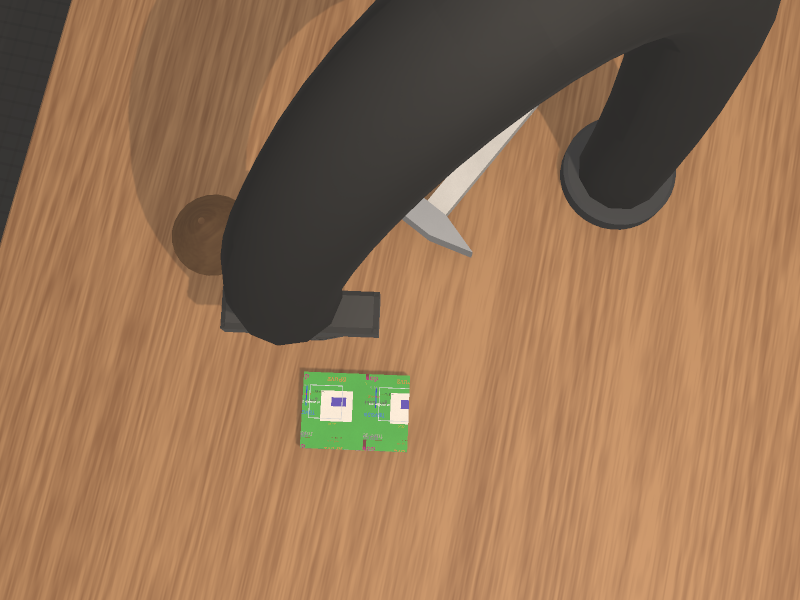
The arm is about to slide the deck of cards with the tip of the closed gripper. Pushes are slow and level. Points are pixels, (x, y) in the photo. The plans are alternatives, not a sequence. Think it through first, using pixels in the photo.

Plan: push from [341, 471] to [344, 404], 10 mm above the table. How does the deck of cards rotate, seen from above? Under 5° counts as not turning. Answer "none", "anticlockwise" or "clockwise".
Center of mass: [355, 412]
Looking along the push, its line passes 9 mm left of the center of mass.
Pushing on the left turns it clockwise.
Answer: clockwise

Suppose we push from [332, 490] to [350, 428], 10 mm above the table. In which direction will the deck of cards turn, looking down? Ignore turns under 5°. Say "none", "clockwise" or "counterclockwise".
Center of mass: [355, 412]
The line of the push goes through the center of mass.
That leaves almost no lever to turn it.
Answer: none

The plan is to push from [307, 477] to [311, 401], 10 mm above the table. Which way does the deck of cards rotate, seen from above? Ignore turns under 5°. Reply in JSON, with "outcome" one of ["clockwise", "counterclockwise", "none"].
Center of mass: [355, 412]
Looking along the push, its line passes 34 mm left of the center of mass.
Pushing on the left turns it clockwise.
Answer: {"outcome": "clockwise"}

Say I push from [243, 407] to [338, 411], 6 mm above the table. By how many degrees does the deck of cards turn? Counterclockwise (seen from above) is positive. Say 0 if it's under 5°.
Center of mass: [355, 412]
The line of the push goes through the center of mass.
That leaves almost no lever to turn it.
Answer: 0

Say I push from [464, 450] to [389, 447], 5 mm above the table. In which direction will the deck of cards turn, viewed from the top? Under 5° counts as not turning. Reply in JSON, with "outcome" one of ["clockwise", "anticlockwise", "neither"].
Center of mass: [355, 412]
Looking along the push, its line passes 26 mm left of the center of mass.
Pushing on the left turns it clockwise.
Answer: {"outcome": "clockwise"}

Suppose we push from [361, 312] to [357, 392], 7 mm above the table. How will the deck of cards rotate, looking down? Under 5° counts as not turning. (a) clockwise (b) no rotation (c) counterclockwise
Center of mass: [355, 412]
Looking along the push, its line passes 1 mm left of the center of mass.
That leaves almost no lever to turn it.
Answer: b

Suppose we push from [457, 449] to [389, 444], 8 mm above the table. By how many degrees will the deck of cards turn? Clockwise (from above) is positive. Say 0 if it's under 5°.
Center of mass: [355, 412]
Looking along the push, its line passes 23 mm left of the center of mass.
Pushing on the left turns it clockwise.
Answer: 10

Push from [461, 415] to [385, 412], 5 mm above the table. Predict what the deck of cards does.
Center of mass: [355, 412]
Looking along the push, its line passes 1 mm right of the center of mass.
That leaves almost no lever to turn it.
Answer: It slides along with almost no turn.
